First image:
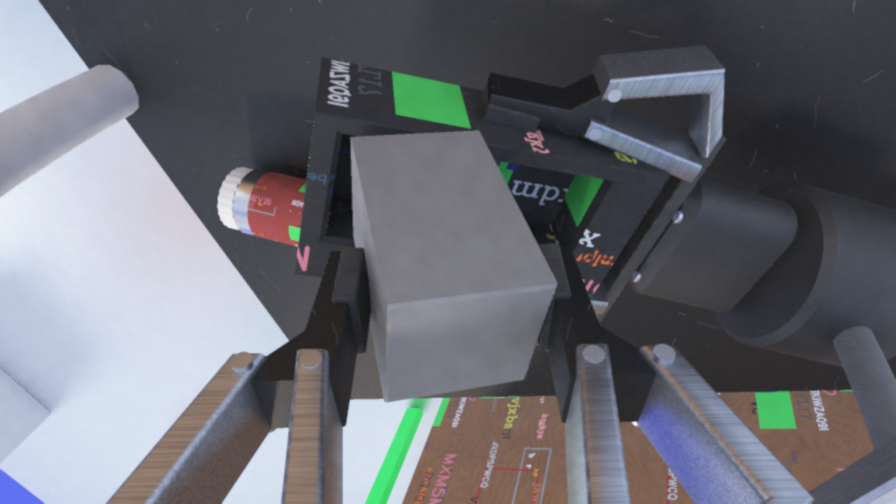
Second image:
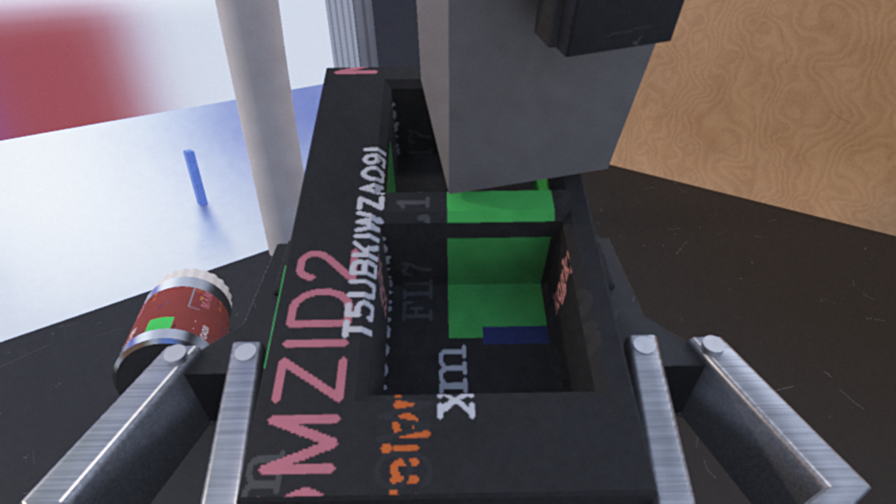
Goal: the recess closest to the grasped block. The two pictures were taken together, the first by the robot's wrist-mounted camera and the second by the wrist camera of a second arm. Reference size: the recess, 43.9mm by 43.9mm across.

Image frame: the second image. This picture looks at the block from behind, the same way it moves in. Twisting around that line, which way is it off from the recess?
Counterclockwise.
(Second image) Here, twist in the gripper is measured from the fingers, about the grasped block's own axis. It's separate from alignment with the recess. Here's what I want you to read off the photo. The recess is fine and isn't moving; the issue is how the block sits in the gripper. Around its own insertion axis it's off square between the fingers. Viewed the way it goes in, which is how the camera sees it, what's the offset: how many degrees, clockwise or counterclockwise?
7 degrees clockwise
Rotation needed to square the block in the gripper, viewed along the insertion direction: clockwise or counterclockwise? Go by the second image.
Counterclockwise
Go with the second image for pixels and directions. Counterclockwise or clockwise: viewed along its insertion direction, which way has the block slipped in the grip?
It has slipped clockwise in the grip.
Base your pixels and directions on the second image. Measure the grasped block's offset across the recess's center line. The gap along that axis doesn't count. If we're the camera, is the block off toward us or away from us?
toward us
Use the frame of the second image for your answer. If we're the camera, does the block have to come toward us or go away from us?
away from us
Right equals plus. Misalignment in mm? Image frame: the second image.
11.3 mm
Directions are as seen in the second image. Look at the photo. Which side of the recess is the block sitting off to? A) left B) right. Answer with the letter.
B
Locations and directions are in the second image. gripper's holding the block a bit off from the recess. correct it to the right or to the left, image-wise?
to the left
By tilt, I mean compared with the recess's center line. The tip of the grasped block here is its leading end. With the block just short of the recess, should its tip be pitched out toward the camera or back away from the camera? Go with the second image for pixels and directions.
Out toward the camera
